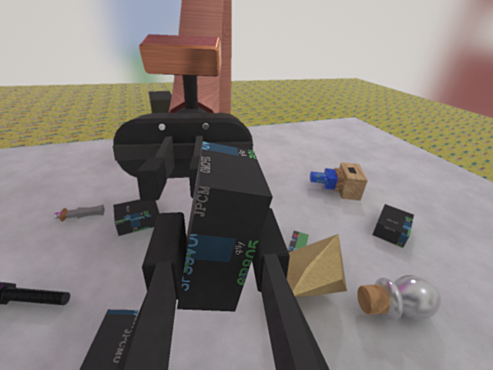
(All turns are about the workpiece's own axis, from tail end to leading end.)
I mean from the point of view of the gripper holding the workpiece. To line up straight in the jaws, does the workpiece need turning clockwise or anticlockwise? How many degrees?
Anticlockwise, 12 degrees

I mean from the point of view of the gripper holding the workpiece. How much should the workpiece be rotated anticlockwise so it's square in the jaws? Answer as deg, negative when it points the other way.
12
